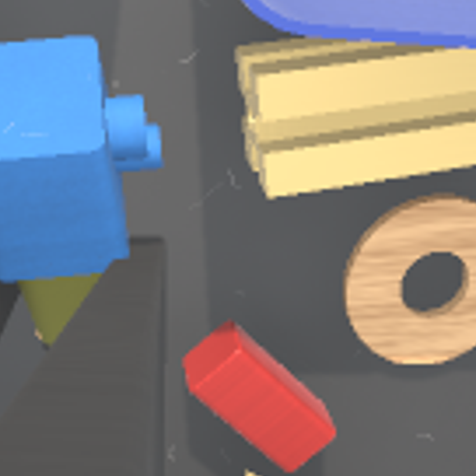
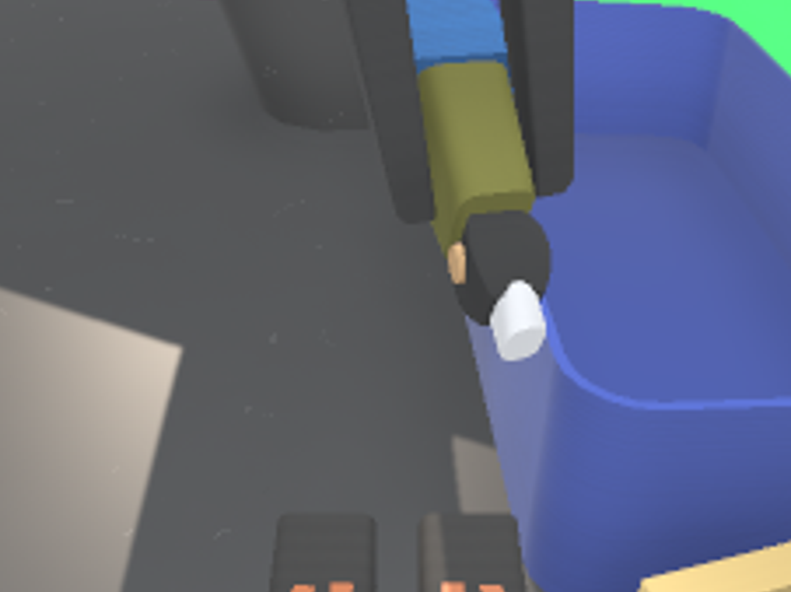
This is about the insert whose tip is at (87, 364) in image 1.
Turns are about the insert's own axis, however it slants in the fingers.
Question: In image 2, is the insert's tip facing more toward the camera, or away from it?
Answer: toward
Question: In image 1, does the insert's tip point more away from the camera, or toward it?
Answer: away
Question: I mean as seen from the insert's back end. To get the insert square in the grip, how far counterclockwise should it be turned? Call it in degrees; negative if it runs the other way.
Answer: -8.9
